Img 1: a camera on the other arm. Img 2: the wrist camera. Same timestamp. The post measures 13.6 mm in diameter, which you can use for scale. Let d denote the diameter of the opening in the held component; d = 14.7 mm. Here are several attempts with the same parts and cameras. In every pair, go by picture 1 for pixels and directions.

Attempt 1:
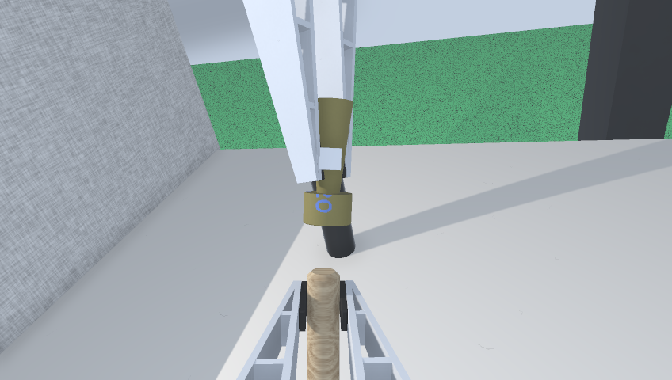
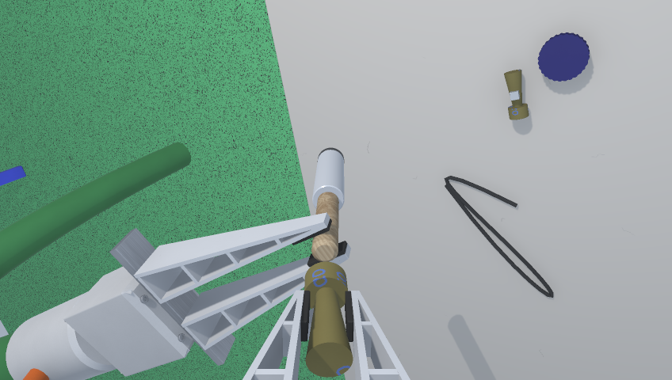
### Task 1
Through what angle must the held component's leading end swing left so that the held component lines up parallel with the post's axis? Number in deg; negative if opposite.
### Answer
-2

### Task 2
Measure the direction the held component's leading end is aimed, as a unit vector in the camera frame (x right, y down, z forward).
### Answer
[-0.04, 1.00, 0.07]

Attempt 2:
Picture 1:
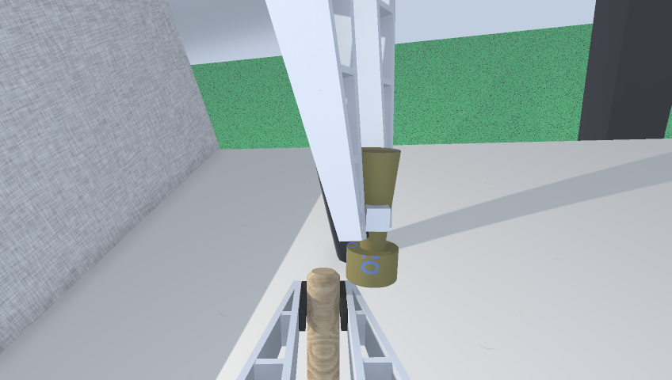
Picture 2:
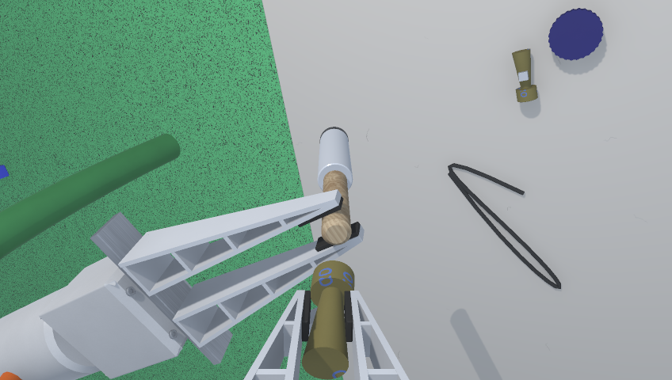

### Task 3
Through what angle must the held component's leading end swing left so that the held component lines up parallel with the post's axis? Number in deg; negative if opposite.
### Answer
-1

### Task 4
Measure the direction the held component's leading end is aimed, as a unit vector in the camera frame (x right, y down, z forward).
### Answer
[-0.02, 0.98, 0.21]

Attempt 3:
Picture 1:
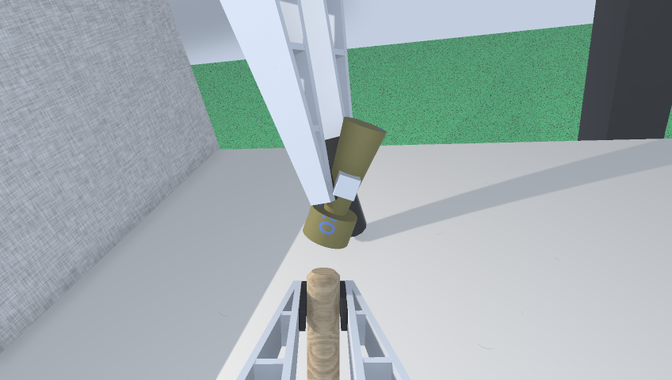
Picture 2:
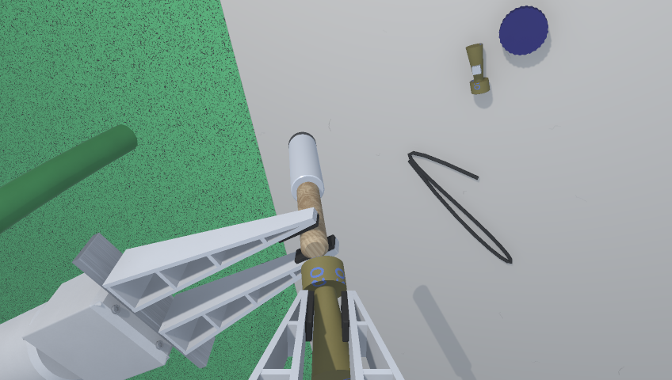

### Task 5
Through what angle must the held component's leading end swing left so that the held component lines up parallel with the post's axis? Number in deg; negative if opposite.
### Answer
-18

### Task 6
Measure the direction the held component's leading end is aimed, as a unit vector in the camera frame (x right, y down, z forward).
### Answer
[-0.32, 0.91, 0.28]

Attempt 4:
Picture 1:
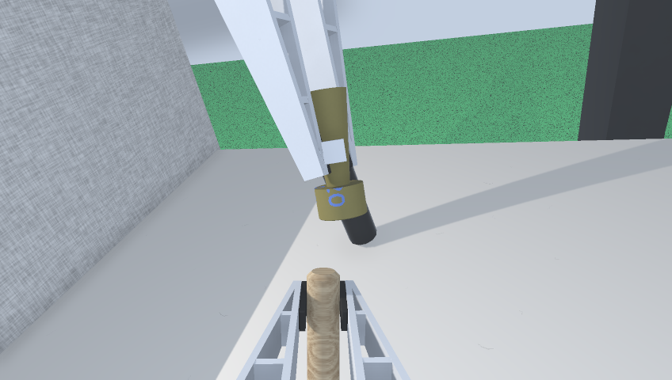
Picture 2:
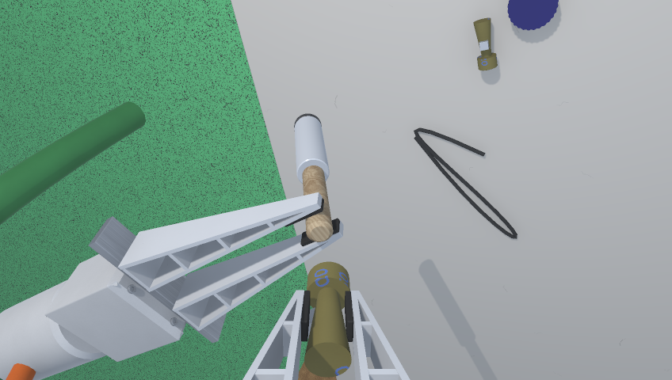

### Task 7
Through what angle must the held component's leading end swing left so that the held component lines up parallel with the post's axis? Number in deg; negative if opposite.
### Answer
9

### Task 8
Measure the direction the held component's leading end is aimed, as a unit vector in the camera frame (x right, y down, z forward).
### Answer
[0.15, 0.98, 0.13]

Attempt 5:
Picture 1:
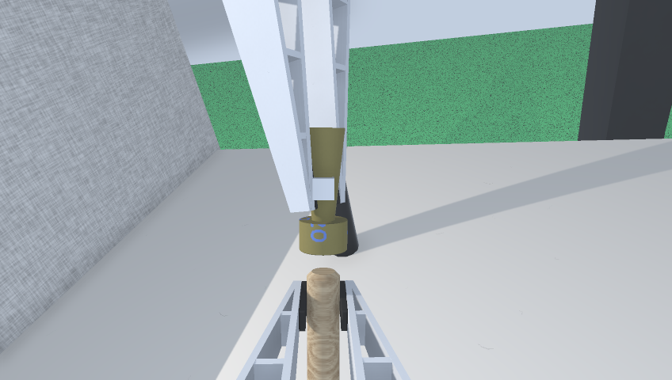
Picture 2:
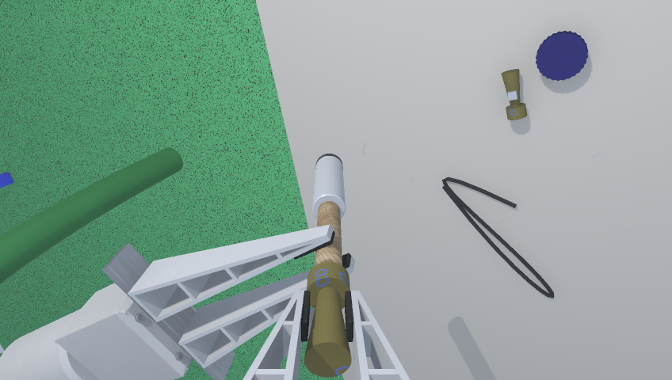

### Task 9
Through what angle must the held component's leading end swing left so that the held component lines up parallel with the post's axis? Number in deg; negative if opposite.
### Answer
0

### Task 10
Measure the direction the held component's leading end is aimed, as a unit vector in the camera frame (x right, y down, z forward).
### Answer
[0.00, 0.99, 0.12]
